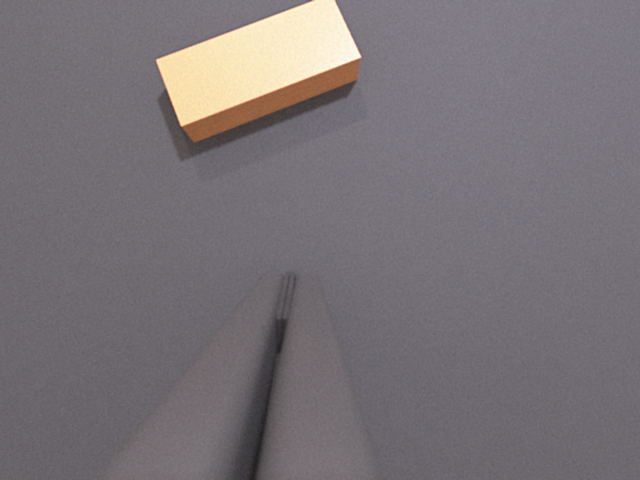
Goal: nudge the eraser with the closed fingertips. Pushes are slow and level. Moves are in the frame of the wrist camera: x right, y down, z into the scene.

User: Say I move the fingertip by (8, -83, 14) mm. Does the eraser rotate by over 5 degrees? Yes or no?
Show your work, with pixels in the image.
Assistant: The push goes from (290, 286) to (318, 27).
In the image, it goes mostly up.
The center of mass is at (261, 70).
The push's line passes right of the center of mass.
Pushing up, right of the center of mass, turns it counterclockwise.
Answer: Yes

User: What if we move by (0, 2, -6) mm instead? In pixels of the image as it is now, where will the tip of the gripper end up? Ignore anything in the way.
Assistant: (290, 297)

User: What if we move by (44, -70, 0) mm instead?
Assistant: (441, 50)
